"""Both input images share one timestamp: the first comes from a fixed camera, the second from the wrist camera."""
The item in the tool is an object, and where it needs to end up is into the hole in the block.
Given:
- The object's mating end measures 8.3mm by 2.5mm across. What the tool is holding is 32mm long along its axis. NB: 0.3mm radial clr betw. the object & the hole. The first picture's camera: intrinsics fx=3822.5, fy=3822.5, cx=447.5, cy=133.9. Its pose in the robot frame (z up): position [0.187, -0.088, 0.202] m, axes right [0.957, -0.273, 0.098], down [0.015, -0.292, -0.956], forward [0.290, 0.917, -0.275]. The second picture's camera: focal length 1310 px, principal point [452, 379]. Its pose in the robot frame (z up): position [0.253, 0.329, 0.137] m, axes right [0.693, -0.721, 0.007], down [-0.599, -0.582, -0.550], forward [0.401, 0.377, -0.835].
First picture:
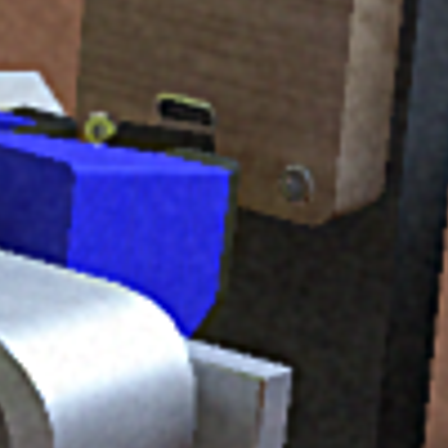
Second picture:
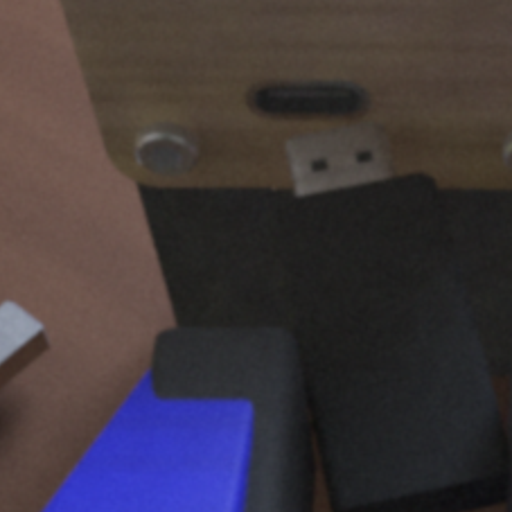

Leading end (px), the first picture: [186, 129]
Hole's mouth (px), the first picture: [185, 113]
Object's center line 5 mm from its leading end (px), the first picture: [173, 144]
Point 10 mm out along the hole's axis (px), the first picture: [142, 128]
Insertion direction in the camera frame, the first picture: [0.50, -0.19, 0.84]
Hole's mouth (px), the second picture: [308, 100]
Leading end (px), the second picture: [334, 135]
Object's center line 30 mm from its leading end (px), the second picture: [417, 475]
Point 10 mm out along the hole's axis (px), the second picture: [300, 192]
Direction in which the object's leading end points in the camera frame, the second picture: [-0.24, -0.90, 0.38]
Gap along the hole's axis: 2.8 mm
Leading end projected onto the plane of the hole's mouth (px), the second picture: [336, 110]
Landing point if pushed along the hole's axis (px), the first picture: [198, 125]

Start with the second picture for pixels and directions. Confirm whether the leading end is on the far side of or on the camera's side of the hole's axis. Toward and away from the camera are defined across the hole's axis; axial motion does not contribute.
Far side

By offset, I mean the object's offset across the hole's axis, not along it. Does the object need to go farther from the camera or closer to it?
Closer to the camera, by 0.8 mm.

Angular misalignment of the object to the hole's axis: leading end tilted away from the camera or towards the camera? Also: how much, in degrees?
Towards, 9°
